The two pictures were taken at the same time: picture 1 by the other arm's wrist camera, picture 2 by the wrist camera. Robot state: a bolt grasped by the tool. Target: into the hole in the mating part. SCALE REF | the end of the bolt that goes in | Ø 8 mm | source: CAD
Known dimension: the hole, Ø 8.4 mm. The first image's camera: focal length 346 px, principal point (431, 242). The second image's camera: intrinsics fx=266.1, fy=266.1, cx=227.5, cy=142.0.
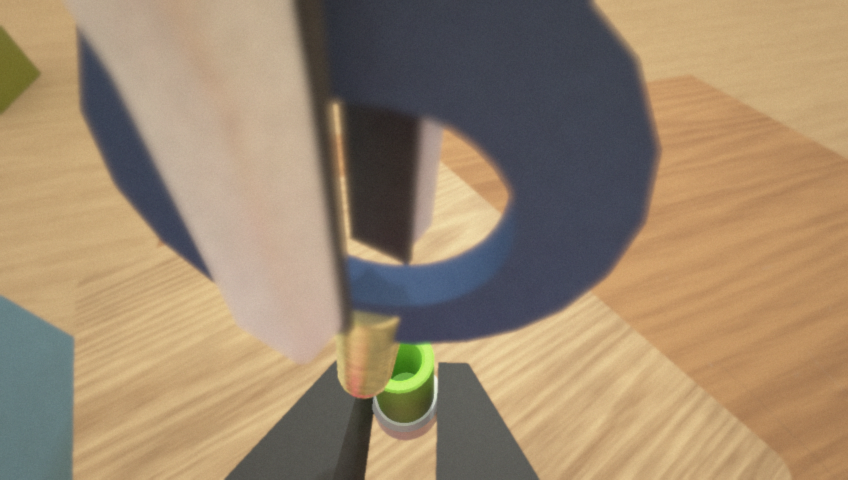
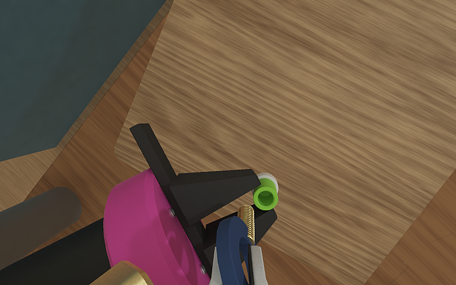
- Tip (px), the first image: (365, 371)
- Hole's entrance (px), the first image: (400, 358)
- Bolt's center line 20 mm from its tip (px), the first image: (372, 302)
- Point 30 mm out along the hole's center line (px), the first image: (385, 253)
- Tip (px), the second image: (245, 211)
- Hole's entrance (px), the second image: (265, 199)
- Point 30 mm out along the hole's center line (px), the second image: (267, 225)
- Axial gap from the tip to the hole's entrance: 14.2 mm
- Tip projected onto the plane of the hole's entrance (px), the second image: (247, 200)
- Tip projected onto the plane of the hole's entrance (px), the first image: (376, 407)

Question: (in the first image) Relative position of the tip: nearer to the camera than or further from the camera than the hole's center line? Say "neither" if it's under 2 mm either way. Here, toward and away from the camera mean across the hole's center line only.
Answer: Nearer

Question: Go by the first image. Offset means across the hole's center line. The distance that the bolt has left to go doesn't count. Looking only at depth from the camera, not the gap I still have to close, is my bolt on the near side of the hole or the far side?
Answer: It's on the near side.

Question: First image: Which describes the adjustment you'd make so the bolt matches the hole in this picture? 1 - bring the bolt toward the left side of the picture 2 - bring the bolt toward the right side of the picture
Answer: 2

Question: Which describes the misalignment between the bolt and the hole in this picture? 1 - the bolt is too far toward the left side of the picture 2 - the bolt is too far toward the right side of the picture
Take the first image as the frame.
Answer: 1

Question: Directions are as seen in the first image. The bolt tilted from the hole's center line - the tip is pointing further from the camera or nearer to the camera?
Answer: Further

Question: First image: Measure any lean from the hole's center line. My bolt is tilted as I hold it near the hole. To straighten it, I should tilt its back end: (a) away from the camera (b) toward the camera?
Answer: a

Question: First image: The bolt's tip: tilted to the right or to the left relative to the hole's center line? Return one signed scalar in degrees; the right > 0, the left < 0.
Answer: -9

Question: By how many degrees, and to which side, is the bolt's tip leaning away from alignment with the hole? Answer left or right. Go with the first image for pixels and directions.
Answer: 9 degrees, left

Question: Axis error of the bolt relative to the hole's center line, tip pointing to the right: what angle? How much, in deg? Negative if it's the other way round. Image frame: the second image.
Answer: -1
